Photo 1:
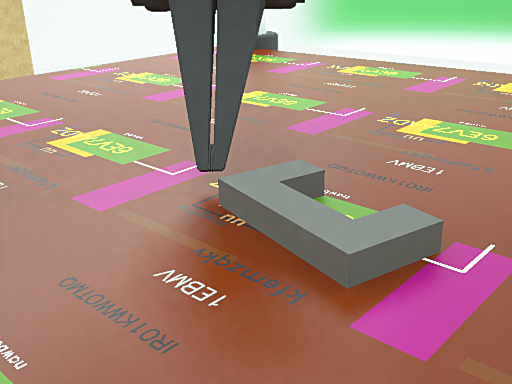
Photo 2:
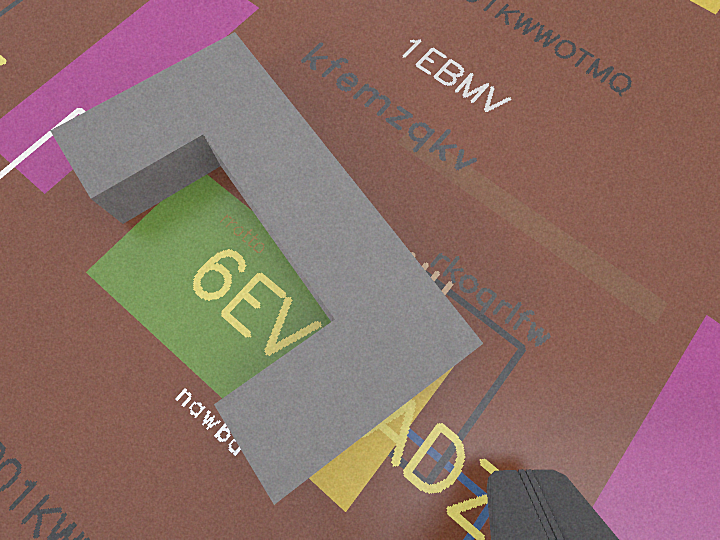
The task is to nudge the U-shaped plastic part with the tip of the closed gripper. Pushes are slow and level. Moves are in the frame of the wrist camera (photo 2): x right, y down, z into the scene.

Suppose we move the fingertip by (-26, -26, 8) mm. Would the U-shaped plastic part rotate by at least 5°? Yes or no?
No
